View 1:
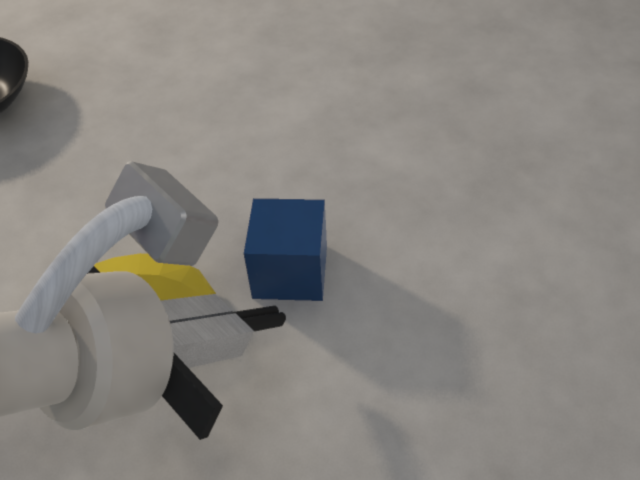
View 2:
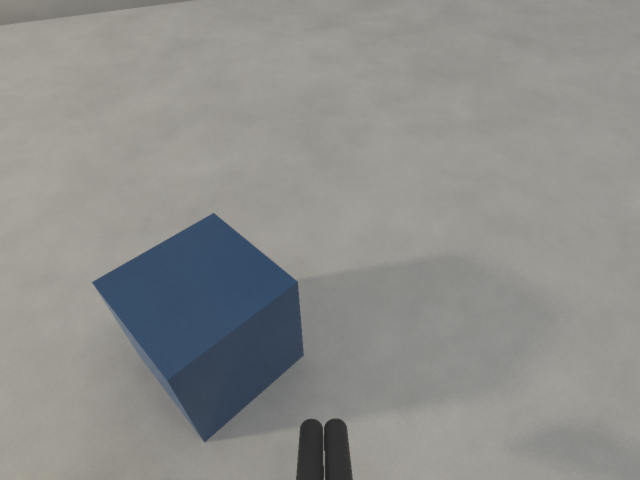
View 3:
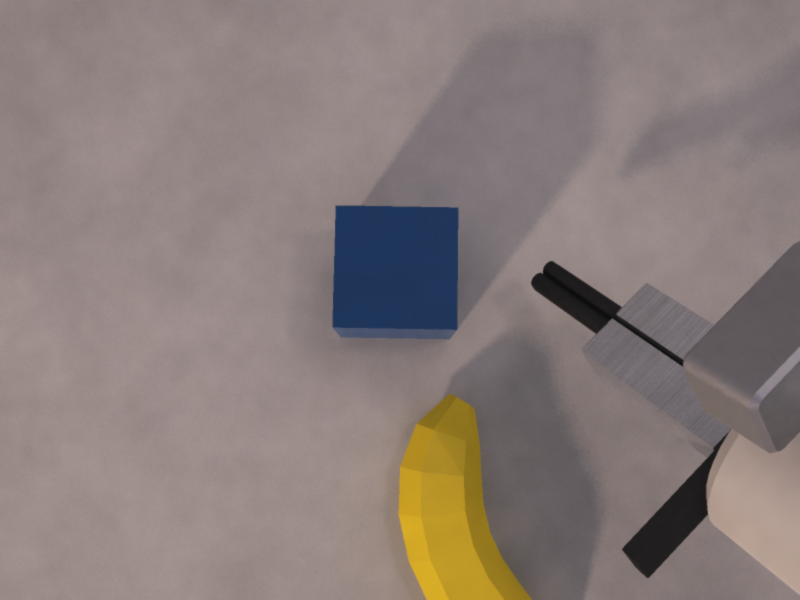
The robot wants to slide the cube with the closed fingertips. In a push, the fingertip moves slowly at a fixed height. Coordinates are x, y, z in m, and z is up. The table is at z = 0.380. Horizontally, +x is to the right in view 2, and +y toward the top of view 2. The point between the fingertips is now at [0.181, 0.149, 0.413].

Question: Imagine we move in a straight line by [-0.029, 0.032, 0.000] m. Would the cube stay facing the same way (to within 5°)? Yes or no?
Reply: Yes

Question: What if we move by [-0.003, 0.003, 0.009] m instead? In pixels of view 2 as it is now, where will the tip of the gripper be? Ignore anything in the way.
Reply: [313, 409]
